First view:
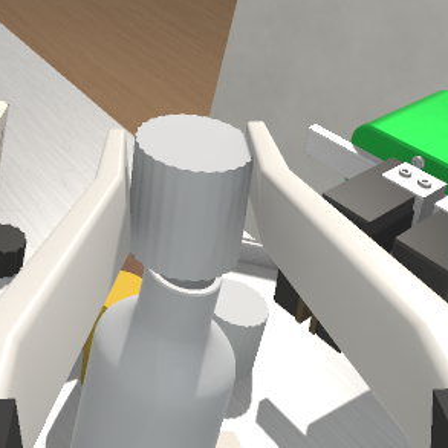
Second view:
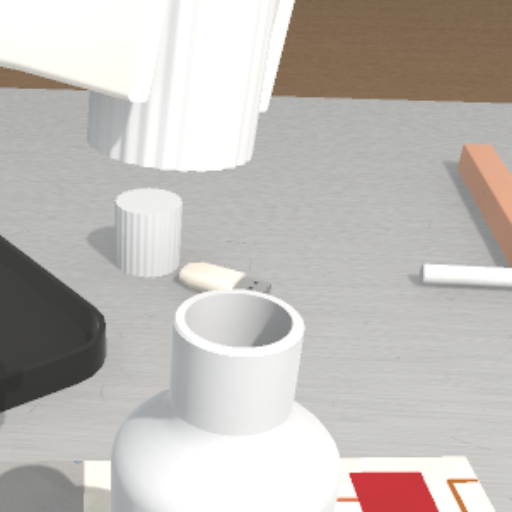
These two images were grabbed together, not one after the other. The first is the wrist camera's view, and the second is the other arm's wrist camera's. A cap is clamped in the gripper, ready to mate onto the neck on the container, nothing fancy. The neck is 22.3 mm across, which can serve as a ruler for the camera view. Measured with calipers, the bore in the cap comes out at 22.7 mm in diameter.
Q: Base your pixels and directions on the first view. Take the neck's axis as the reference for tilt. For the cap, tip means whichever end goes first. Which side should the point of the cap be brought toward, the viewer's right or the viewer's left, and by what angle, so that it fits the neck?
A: The viewer's left, 6°

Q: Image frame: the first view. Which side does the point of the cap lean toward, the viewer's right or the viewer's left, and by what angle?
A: The viewer's right, 6°

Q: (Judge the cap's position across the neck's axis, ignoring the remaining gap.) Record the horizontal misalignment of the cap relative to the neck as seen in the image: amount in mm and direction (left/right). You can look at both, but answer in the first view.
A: 2.1 mm left

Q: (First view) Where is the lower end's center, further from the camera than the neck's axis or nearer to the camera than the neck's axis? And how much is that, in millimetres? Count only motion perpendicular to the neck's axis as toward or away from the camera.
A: nearer, 22.5 mm
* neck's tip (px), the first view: [184, 267]
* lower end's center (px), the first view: [182, 243]
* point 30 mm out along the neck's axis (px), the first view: [207, 178]
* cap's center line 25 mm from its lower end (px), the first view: [192, 154]
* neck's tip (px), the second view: [238, 319]
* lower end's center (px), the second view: [169, 146]
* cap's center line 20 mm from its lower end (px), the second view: [182, 21]
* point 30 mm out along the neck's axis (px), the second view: [255, 145]
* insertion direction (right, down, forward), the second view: [0.00, 0.81, 0.58]
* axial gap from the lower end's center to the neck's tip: 23.1 mm
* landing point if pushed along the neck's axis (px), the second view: [164, 266]
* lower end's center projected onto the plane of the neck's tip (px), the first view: [164, 317]

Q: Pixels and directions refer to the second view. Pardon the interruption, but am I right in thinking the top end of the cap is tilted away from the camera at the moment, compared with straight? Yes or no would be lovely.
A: Yes
